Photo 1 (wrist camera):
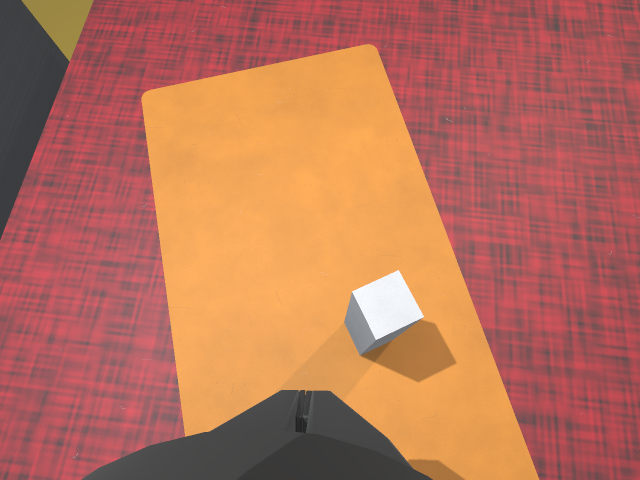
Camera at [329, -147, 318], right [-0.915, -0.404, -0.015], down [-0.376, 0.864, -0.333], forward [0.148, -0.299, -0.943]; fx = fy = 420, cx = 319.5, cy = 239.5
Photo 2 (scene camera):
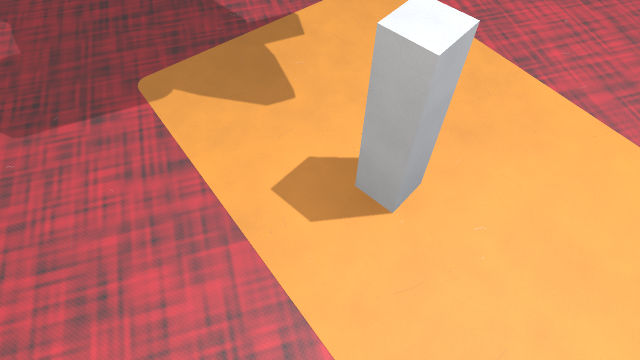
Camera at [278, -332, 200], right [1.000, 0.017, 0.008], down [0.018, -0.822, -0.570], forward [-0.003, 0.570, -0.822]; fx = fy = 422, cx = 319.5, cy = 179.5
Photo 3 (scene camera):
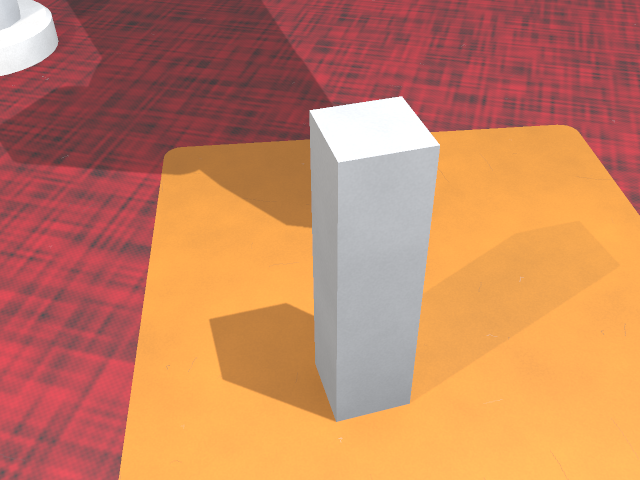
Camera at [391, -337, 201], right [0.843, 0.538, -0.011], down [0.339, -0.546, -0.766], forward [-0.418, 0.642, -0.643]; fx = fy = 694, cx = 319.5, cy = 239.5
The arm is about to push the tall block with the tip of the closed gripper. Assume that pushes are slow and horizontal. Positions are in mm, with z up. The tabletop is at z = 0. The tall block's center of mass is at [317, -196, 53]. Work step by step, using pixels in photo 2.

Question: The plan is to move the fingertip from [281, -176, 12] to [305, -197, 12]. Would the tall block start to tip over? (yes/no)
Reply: Center of mass: [403, 121]
Path: [326, 142] to [370, 173]
The push is 12 mm up, and the edge of the base is 15 mm past the center of mass.
Tipping takes table friction over about 1.2, and most tables have less.
Answer: no
